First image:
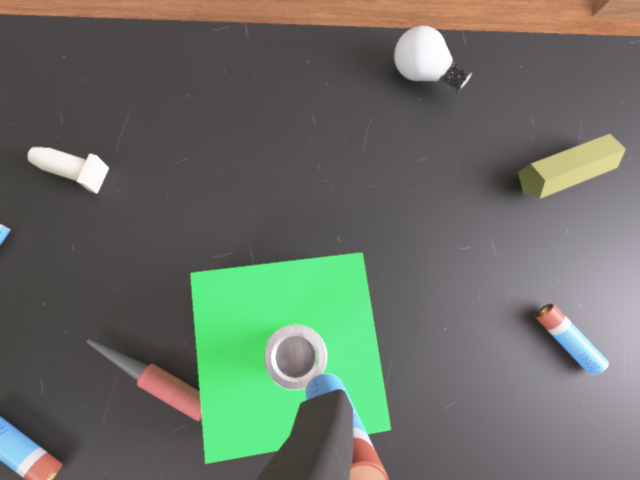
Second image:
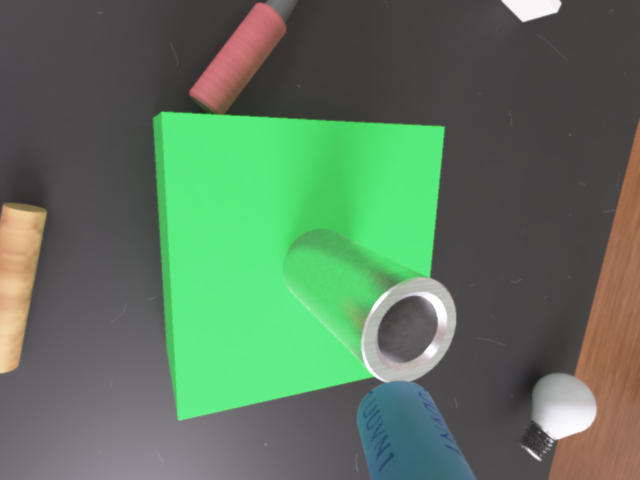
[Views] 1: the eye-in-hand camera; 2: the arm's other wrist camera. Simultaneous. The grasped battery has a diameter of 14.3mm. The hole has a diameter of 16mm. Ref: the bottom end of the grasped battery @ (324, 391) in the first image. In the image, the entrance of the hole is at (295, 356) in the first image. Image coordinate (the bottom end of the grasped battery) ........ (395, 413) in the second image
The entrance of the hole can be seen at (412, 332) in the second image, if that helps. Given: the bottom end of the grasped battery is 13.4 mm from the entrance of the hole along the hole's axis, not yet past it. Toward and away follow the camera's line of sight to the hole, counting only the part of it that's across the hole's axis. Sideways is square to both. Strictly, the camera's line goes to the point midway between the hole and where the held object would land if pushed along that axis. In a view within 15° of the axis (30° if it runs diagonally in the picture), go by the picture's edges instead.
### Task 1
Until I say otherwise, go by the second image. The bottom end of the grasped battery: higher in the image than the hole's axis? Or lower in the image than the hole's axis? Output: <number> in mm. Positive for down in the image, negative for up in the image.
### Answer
14.3
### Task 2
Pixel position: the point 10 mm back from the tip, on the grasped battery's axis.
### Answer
(411, 454)
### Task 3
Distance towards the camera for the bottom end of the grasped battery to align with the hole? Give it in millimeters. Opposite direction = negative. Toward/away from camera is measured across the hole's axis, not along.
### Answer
-3.8
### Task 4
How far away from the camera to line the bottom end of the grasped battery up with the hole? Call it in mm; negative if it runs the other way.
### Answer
3.8
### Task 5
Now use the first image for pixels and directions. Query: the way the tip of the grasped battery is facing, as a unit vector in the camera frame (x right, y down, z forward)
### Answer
[-0.17, -0.12, 0.98]
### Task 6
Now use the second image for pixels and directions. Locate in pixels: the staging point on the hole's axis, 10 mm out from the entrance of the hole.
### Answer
(442, 354)
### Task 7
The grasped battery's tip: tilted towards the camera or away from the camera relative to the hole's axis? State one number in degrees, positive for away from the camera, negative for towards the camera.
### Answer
14
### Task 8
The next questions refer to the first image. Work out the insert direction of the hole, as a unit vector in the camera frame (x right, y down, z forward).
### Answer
[-0.12, 0.21, 0.97]
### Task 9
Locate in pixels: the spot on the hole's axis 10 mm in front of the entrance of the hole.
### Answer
(297, 358)
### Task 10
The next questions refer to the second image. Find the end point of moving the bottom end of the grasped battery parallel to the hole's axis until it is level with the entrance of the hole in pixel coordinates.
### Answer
(359, 375)
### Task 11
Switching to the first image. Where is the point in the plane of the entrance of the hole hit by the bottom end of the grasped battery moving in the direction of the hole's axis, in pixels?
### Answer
(319, 387)
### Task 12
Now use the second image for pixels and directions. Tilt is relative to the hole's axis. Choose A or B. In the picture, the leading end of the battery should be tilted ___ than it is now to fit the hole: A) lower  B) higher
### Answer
A
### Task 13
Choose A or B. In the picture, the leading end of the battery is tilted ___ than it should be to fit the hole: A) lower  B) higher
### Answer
B
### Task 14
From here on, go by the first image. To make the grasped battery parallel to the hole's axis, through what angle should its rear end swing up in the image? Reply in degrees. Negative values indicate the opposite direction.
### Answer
19
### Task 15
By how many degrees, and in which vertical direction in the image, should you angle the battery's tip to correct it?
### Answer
19° down
